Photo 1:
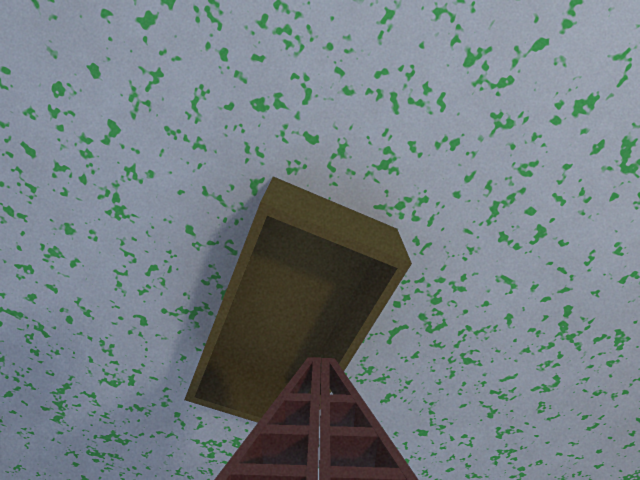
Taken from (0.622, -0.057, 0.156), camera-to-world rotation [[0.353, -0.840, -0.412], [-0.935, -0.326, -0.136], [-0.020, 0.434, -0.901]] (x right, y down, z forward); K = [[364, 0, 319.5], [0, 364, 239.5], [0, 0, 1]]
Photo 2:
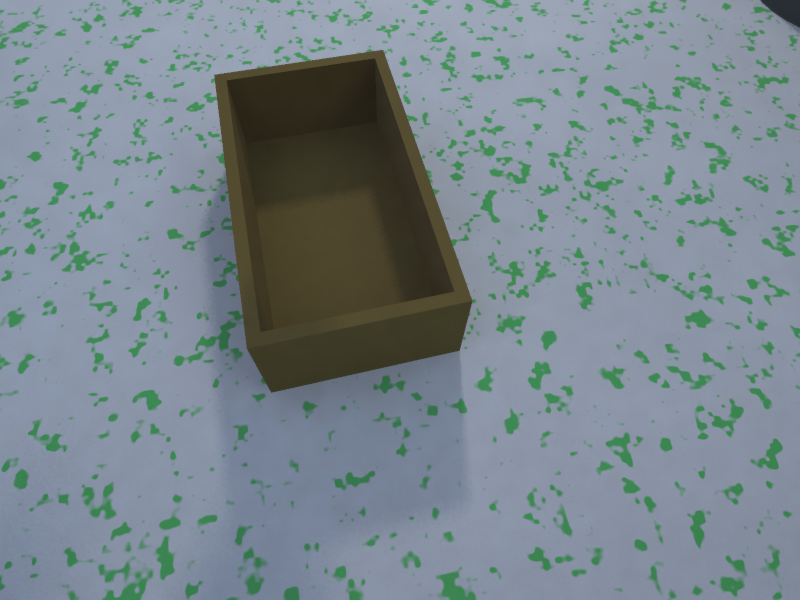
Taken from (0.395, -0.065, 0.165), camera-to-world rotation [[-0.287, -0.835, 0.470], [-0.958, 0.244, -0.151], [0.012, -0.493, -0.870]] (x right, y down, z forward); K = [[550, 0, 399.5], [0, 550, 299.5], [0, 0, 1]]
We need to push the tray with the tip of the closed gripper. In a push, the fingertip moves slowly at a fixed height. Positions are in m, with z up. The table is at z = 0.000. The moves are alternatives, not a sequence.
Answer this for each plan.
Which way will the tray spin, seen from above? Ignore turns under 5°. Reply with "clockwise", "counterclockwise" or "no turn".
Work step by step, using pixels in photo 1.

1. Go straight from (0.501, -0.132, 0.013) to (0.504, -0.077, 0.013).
Center of mass: (289, 310)
Path: (378, 363) to (279, 328)
Looking along the push, its line passes 0.012 m left of the center of mass.
Pushing on the left turns it clockwise.
Answer: clockwise

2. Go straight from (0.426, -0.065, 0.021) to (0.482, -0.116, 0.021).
Center of mass: (289, 310)
Path: (213, 434) to (335, 391)
Looking along the push, its line passes 0.050 m right of the center of mass.
Pushing on the right turns it counterclockwise.
Answer: counterclockwise

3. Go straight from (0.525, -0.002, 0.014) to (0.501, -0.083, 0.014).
Center of mass: (289, 310)
Path: (131, 245) to (289, 338)
Looking along the push, its line passes 0.013 m right of the center of mass.
Pushing on the right turns it counterclockwise.
Answer: counterclockwise
